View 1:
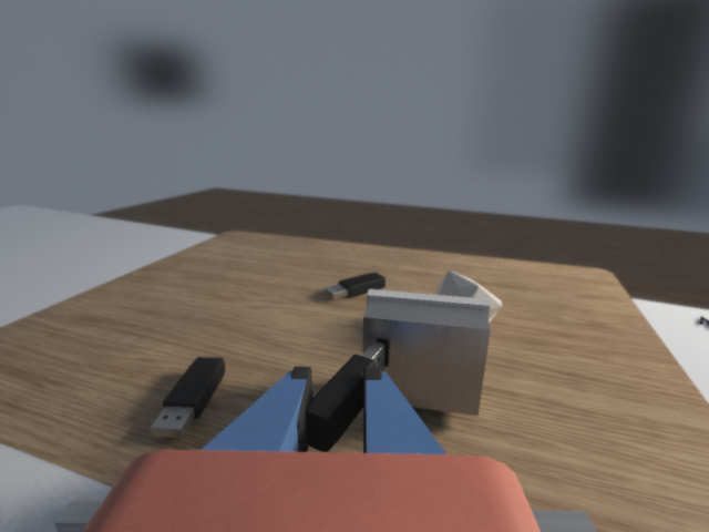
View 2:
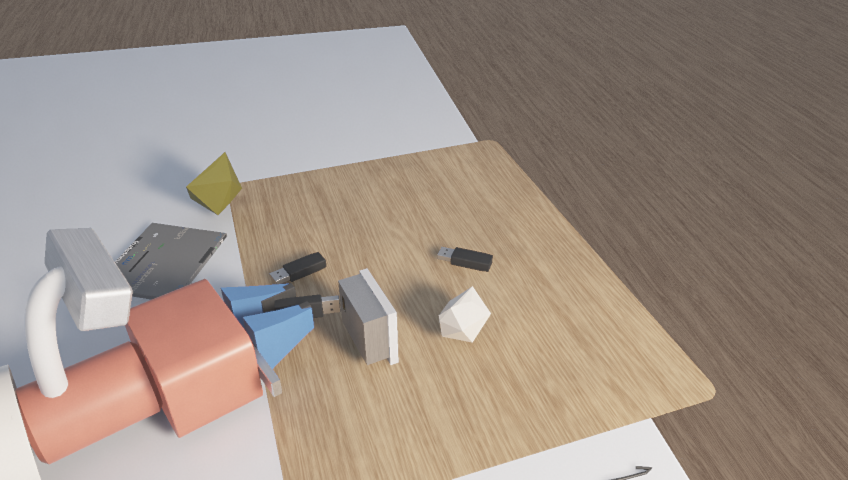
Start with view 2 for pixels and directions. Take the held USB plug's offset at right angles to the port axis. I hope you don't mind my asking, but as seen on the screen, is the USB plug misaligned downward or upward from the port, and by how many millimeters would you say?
Upward, 0.9 mm

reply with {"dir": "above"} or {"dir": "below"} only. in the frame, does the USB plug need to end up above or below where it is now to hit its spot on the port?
{"dir": "below"}

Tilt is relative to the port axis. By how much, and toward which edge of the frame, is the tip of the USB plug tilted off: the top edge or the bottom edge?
11.4° toward the bottom edge

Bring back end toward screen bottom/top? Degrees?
Toward screen bottom, 11.4°

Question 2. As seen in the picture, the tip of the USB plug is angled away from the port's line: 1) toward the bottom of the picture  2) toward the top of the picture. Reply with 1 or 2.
1

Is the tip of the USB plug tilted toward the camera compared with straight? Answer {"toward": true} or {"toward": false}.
{"toward": true}

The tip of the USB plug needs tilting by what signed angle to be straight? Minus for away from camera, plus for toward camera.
-13.3°

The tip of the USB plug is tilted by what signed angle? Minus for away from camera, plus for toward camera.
+13.3°
